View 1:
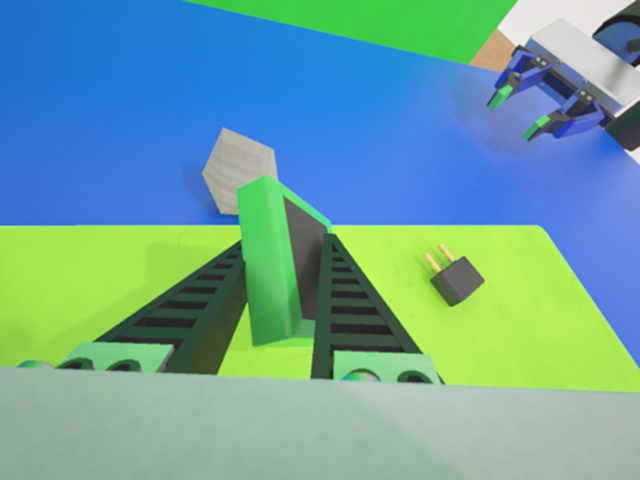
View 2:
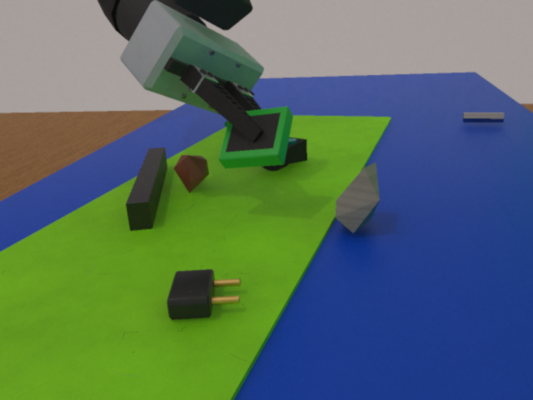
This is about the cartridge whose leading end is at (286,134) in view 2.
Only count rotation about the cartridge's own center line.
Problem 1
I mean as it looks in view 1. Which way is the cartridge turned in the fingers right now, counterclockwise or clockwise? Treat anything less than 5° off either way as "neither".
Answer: counterclockwise
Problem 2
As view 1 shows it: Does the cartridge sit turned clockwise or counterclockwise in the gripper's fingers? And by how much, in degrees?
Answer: 25° counterclockwise
